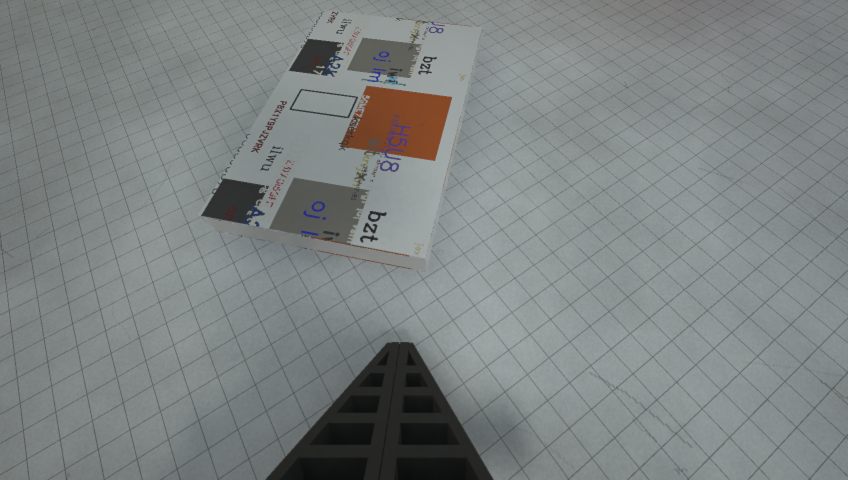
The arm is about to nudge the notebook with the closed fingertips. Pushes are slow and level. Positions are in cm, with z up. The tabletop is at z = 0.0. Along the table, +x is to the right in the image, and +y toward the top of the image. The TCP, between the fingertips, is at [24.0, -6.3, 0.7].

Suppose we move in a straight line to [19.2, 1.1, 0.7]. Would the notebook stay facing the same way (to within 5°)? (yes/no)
no

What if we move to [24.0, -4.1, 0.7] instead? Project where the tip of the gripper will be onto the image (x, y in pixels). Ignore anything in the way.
[402, 285]

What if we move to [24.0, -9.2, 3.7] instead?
[384, 470]
